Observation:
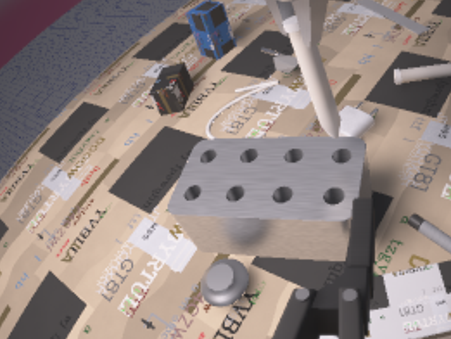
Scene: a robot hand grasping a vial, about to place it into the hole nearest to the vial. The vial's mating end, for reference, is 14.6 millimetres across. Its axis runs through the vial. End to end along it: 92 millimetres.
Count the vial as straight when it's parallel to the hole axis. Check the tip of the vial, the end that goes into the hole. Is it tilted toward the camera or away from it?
Toward the camera

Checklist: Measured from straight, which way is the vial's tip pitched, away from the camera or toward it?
The tip is pitched 10° toward the camera.

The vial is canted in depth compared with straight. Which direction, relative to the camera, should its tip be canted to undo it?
Away from the camera

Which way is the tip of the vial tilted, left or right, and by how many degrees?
Right, 6 degrees

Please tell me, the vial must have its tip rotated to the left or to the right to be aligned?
To the left.

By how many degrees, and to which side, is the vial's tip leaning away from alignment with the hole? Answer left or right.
6 degrees, right
